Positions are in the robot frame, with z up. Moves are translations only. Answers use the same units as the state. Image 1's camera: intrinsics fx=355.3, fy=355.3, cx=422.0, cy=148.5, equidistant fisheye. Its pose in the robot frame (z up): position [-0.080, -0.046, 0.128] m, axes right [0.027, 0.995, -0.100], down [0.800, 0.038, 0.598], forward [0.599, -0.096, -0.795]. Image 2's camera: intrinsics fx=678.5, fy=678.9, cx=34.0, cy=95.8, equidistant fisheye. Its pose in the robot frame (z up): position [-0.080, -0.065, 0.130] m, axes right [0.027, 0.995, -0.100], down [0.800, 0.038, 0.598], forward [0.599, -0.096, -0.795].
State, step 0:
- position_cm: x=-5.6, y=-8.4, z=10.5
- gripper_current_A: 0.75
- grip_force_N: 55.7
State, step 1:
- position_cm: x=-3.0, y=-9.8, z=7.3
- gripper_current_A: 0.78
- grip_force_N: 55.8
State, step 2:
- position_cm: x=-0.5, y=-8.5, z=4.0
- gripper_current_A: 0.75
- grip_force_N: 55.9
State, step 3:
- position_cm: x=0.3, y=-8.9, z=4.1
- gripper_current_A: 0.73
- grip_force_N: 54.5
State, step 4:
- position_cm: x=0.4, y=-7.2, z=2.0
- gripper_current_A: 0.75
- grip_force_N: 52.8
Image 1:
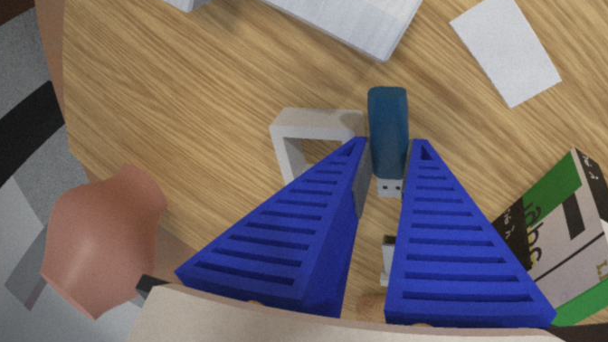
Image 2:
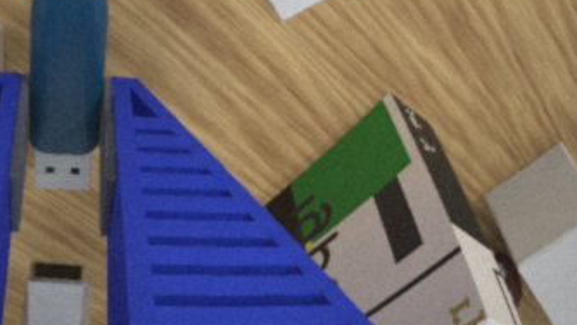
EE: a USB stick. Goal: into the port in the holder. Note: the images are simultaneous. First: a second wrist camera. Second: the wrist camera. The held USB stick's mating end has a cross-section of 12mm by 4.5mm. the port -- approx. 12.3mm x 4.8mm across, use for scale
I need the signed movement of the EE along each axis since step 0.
x=6.0, y=1.2, z=-8.5
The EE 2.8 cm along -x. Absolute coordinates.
x=-2.4, y=-7.2, z=2.0
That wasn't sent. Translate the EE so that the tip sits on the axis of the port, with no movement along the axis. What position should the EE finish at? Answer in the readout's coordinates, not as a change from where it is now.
x=0.4, y=-7.2, z=1.7
